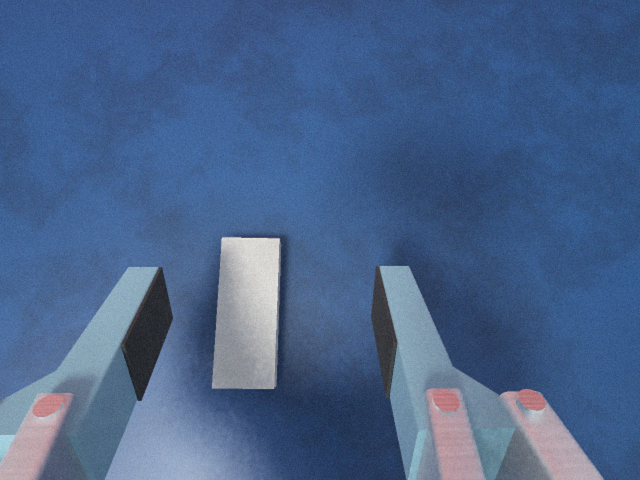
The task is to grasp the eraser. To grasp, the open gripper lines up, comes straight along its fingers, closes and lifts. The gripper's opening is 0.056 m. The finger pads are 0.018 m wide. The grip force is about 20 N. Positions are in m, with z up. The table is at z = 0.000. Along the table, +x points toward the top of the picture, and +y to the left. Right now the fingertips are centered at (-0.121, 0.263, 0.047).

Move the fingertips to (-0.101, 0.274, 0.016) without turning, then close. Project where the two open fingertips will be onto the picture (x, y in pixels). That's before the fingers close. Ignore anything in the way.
(167, 243) and (326, 243)

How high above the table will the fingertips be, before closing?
0.016 m

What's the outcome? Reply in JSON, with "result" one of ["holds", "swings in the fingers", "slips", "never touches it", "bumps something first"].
{"result": "holds"}

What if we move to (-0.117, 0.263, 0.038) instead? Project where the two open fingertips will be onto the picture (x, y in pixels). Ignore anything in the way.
(179, 280) and (368, 279)

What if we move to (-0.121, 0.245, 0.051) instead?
(230, 292) and (441, 290)

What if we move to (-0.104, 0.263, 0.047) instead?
(173, 232) and (371, 232)
